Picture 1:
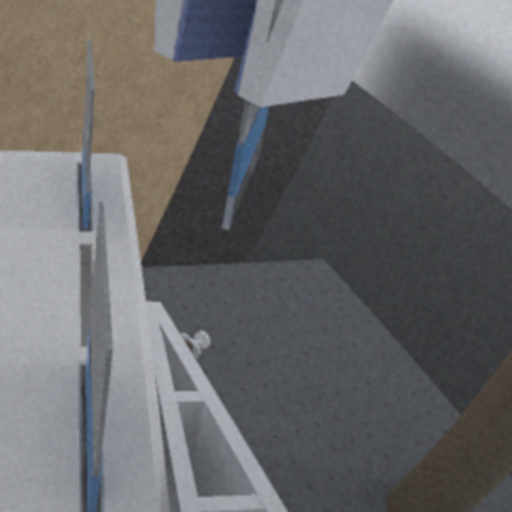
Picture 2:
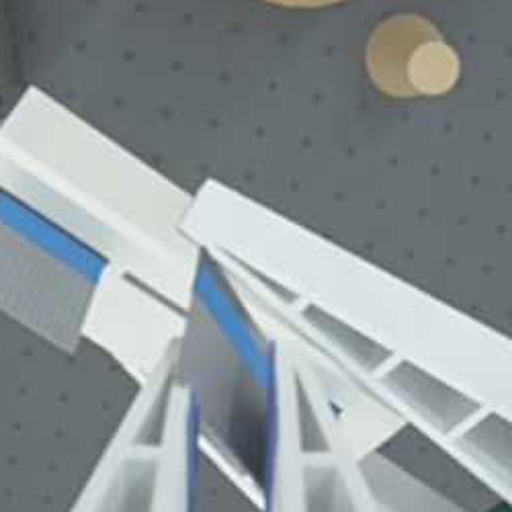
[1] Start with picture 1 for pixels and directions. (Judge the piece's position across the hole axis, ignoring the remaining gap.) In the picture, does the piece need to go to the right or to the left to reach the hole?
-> It needs to go to the left.

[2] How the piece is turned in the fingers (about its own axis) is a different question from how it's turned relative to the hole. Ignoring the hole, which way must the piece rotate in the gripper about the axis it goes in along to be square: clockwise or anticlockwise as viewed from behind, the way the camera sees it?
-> clockwise

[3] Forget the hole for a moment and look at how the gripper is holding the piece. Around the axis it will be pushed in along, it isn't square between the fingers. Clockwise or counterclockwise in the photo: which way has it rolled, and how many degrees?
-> counterclockwise, 31 degrees

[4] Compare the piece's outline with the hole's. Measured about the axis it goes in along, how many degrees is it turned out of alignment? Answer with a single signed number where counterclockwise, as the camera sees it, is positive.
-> -23 degrees
